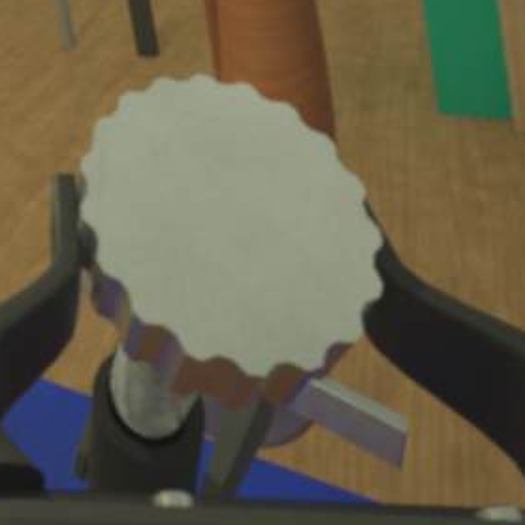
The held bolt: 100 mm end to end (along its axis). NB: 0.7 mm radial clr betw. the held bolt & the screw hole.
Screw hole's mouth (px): (148, 400)
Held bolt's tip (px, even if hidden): (148, 389)
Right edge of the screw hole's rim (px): (190, 413)
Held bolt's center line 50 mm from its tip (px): (178, 314)
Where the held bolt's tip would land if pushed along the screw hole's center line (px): (147, 398)
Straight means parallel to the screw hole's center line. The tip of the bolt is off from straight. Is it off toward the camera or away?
away
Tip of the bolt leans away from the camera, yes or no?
Yes
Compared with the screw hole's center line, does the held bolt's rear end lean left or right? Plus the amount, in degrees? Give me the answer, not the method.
Right, 5 degrees
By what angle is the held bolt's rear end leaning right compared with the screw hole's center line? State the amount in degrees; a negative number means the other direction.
5
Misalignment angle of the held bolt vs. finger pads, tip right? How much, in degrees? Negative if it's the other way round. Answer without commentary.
0
